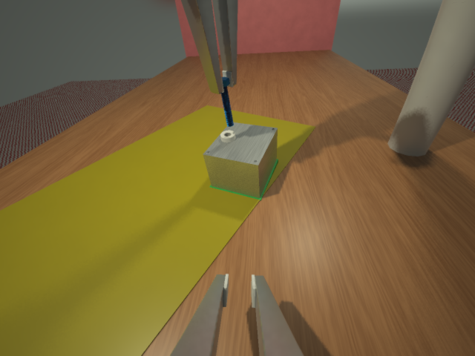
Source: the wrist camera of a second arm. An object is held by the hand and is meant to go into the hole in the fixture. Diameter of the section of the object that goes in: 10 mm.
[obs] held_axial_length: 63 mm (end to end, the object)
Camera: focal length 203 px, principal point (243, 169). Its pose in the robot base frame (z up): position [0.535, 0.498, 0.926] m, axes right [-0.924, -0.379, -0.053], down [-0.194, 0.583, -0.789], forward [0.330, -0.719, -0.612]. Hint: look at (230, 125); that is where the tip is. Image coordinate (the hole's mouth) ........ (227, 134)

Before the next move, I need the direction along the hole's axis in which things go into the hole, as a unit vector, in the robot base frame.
[0.00, -0.08, -1.00]
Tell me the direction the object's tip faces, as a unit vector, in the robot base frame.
[-0.05, -0.07, -1.00]
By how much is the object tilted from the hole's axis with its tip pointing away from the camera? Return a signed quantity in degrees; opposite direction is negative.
-2
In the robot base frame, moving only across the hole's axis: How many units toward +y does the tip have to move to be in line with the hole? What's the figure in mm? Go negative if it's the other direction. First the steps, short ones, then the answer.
Move to the right ≈ -5.8 mm, along [-0.87, -0.49, 0.04]
Move further from the camera ≈ 2.6 mm, along [0.49, -0.87, 0.07]
y: -5.8 × -0.49 + 2.6 × -0.87 = 0.6 mm
Final answer: +0.6
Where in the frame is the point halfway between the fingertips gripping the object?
(224, 88)
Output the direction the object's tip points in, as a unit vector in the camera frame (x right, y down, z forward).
[0.12, 0.76, 0.64]
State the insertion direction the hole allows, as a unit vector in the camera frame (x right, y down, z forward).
[0.08, 0.74, 0.66]
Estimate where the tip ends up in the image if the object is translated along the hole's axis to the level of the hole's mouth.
(231, 134)
